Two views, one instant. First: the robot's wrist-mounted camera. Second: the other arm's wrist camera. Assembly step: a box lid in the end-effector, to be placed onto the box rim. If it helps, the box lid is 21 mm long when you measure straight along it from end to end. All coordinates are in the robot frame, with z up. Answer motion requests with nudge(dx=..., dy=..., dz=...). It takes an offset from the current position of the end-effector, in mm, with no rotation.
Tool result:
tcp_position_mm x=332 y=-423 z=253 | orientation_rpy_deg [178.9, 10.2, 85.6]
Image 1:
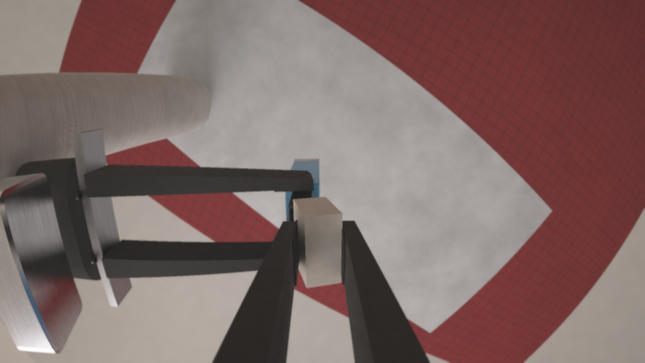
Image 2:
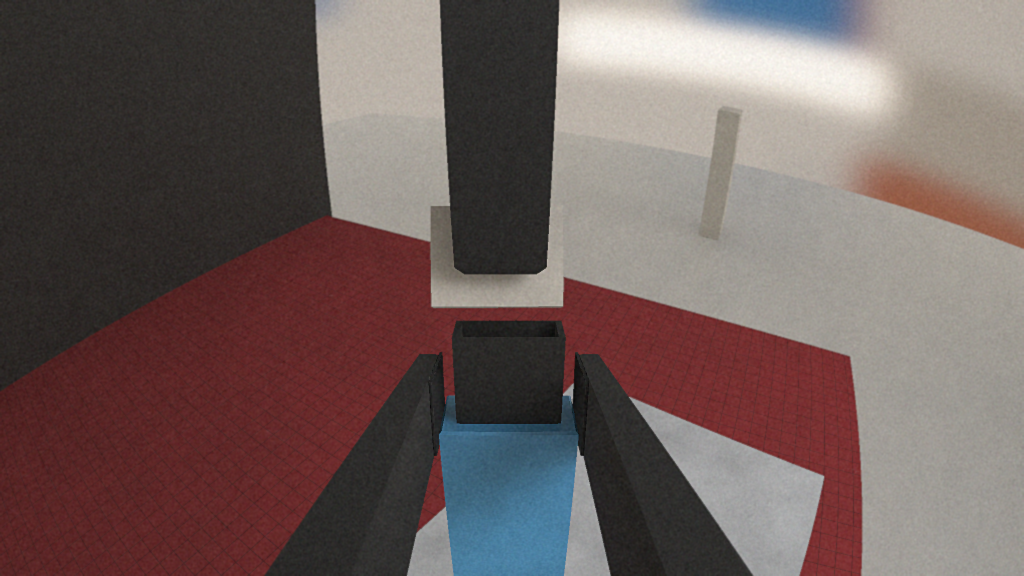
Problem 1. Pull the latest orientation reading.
[178.9, 10.2, 85.6]
